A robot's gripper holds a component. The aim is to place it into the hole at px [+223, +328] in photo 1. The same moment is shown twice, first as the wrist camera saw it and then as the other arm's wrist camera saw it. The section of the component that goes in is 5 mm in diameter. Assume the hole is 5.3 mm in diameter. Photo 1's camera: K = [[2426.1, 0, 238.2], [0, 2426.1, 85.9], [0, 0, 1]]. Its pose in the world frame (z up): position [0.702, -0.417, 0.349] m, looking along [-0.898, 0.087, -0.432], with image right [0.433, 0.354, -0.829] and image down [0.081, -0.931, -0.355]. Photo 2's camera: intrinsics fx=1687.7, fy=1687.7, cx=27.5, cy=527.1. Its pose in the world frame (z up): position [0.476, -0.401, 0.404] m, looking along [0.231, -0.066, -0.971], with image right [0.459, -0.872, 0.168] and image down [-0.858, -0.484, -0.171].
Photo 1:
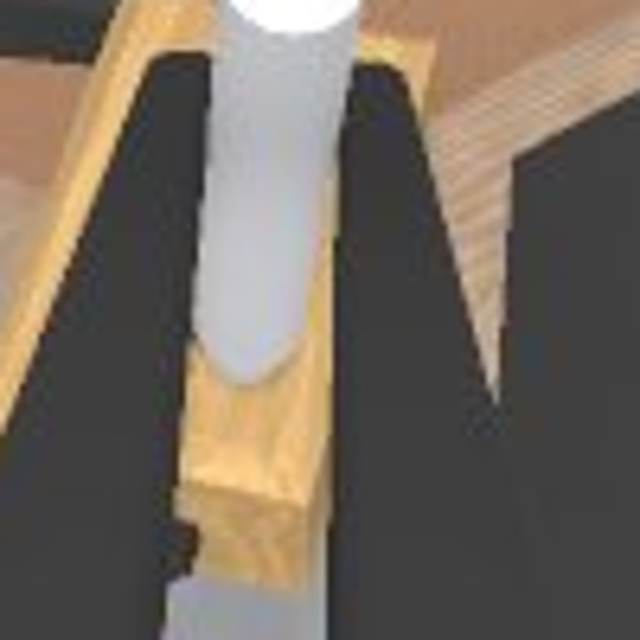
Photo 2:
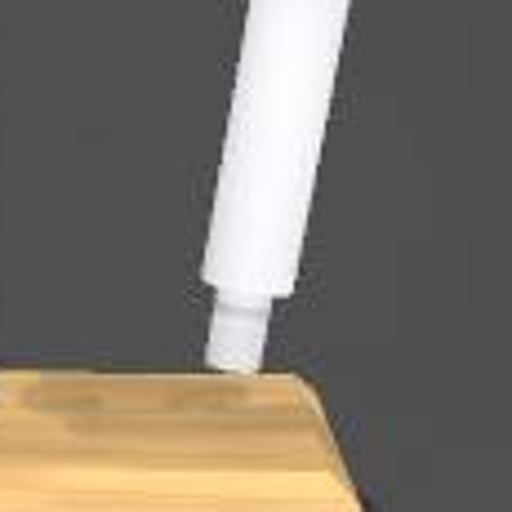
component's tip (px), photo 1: (245, 354)
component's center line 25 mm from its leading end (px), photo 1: (260, 229)
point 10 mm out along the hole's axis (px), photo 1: (220, 263)
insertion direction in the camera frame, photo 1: [0.01, 0.58, 0.81]
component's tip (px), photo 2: (231, 365)
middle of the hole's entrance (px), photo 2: (196, 402)
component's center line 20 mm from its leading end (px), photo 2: (272, 145)
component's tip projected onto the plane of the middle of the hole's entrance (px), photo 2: (230, 392)
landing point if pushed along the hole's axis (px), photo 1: (245, 370)

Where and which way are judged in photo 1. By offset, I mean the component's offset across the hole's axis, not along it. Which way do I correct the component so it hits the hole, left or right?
left

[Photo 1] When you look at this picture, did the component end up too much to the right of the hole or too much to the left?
right

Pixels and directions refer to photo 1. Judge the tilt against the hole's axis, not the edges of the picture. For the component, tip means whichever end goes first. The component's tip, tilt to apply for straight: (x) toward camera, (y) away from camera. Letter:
x

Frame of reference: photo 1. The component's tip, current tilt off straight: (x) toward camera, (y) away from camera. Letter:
y

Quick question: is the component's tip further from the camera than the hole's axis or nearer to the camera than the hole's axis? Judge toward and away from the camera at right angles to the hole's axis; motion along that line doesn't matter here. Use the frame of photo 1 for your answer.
nearer

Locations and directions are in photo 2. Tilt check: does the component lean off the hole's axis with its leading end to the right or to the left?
left

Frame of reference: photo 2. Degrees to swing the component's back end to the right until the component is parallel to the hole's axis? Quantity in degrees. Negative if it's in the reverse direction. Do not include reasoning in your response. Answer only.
-7

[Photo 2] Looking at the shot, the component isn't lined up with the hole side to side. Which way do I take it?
Left
